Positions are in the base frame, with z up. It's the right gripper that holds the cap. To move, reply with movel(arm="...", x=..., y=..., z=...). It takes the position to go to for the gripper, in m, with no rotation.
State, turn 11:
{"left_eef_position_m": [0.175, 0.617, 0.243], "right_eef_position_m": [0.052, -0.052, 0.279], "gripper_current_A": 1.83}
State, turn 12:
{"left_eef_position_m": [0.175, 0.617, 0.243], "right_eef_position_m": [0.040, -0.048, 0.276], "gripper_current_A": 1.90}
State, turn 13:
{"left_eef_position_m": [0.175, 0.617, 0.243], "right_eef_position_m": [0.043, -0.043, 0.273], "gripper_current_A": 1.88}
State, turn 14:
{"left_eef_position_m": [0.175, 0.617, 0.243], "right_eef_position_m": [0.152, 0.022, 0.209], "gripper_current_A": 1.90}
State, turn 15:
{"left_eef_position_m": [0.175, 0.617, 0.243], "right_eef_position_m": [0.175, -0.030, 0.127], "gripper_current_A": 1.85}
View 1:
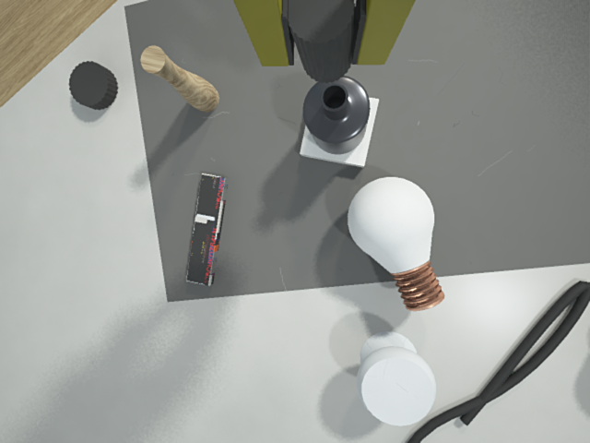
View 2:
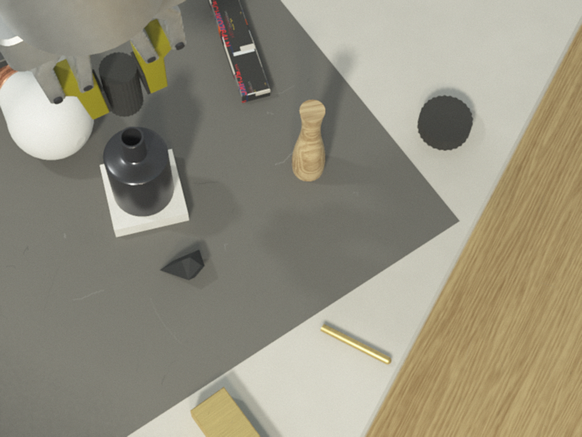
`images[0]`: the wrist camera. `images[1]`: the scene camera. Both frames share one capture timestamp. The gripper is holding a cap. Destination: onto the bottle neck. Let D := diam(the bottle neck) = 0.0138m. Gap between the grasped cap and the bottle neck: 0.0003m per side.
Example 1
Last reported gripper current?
1.85 A
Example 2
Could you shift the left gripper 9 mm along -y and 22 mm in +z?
movel(arm="left", x=0.175, y=0.608, z=0.265)
